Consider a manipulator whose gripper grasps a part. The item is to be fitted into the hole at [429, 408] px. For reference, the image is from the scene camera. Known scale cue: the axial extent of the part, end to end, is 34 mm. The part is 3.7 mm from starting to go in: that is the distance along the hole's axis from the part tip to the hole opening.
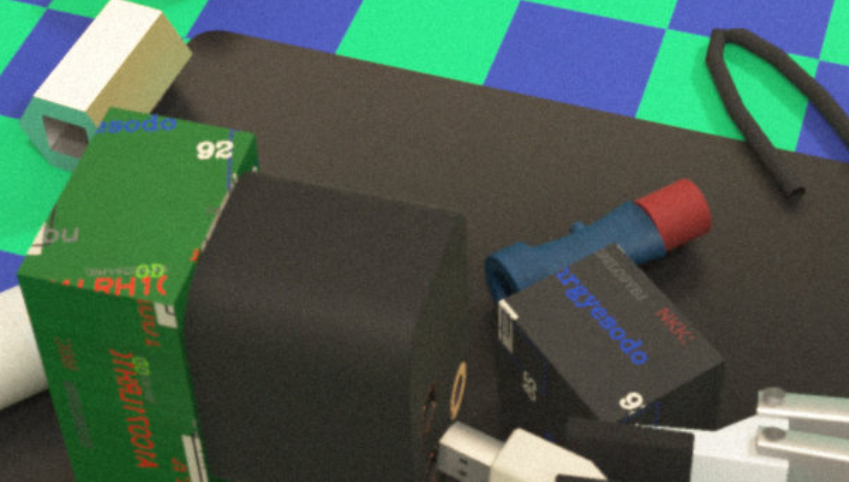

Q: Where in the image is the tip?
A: (446, 442)
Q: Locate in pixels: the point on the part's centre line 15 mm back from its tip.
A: (514, 474)
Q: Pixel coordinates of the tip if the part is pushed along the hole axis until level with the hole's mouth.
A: (427, 438)
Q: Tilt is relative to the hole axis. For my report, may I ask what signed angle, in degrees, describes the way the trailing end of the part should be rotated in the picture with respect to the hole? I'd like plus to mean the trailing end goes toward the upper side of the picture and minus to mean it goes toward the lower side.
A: +12°
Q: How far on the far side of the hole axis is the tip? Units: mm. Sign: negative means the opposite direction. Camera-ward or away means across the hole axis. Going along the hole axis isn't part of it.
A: 5.4
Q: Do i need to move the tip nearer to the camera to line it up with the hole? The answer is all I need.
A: yes
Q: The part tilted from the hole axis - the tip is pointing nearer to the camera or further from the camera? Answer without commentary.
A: further
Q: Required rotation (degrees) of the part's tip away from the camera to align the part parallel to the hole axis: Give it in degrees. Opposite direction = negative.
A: -7
